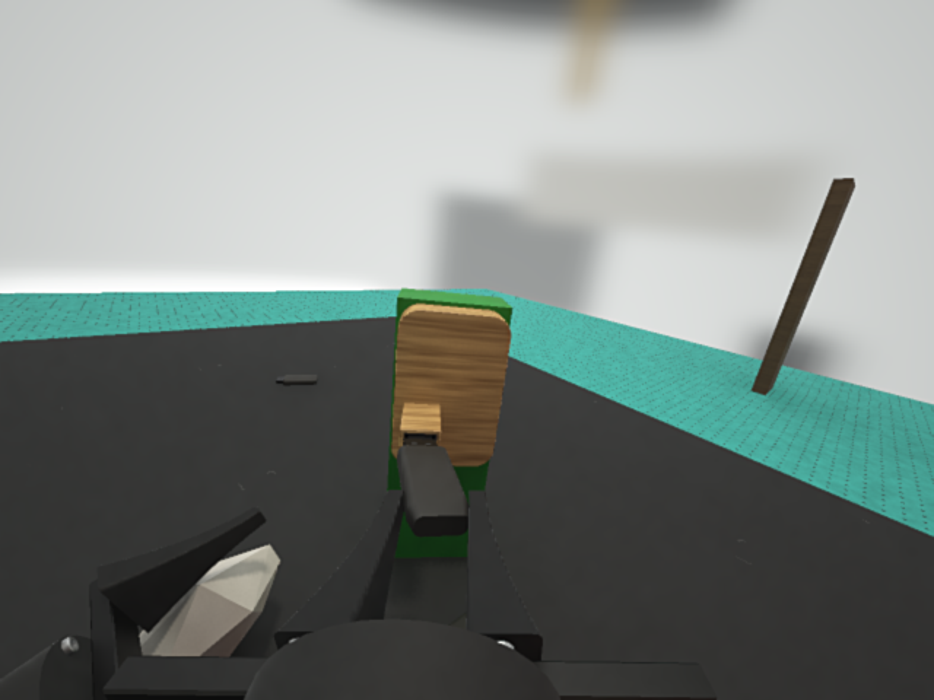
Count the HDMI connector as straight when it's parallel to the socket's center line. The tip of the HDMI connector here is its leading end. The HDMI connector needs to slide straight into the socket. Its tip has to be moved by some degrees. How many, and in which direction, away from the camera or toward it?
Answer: 4 degrees, toward the camera.
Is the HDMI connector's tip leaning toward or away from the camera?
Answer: It's leaning away from the camera.
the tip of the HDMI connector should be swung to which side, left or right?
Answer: right
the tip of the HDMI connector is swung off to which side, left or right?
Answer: left
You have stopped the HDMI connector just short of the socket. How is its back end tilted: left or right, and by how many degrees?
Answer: Right, 9°
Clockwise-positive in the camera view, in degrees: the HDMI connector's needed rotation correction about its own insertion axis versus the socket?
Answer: -6°
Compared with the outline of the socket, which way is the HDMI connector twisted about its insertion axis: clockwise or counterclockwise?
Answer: It's twisted clockwise.
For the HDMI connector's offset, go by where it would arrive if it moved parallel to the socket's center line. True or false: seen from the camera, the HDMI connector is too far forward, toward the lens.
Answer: True
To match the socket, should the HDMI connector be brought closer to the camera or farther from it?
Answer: Farther
